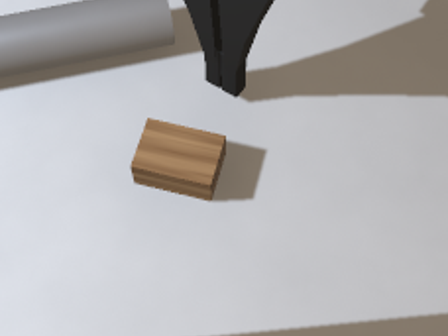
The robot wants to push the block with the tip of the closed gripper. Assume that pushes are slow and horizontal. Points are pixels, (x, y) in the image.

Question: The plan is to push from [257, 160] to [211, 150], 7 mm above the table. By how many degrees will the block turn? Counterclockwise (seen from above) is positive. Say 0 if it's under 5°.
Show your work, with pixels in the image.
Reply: In the image, it goes mostly left.
The center of mass is at [179, 159].
The push's line passes above the center of mass.
Pushing left, above the center of mass, turns it counterclockwise.
Answer: 23
